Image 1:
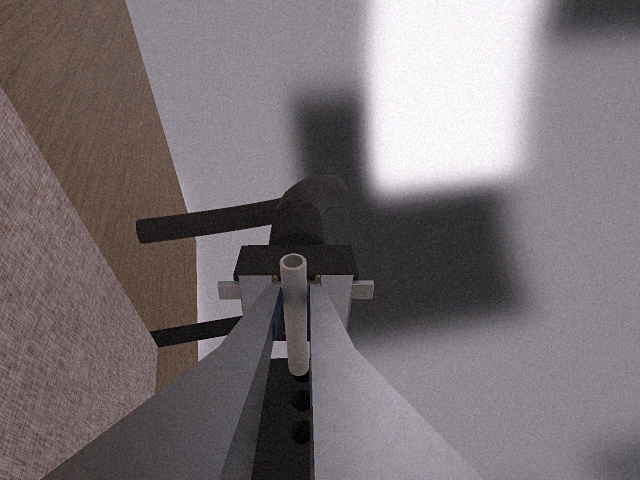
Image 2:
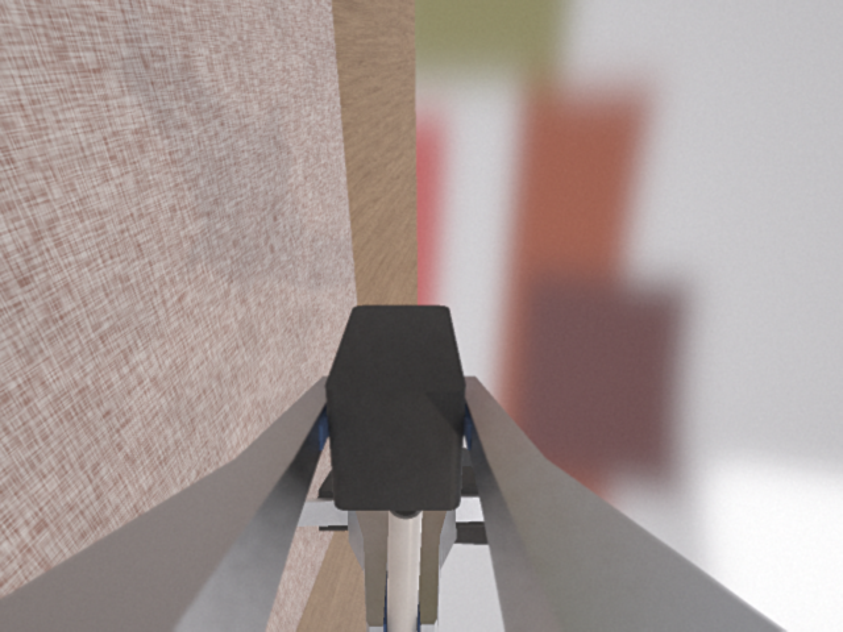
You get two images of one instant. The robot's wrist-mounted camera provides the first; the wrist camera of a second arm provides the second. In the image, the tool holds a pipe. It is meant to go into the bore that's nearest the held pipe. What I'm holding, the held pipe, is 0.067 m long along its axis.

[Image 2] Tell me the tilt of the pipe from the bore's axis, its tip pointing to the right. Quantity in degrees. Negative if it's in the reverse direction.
2

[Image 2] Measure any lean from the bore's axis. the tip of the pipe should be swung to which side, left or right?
left
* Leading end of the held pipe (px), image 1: [298, 366]
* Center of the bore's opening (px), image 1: [301, 372]
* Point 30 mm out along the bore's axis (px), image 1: [302, 335]
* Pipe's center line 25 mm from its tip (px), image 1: [297, 333]
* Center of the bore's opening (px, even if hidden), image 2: [410, 490]
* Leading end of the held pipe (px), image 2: [405, 506]
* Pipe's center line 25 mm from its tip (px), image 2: [403, 570]
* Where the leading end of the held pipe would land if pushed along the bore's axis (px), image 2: [405, 487]
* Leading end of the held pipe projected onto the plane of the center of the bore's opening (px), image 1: [298, 375]
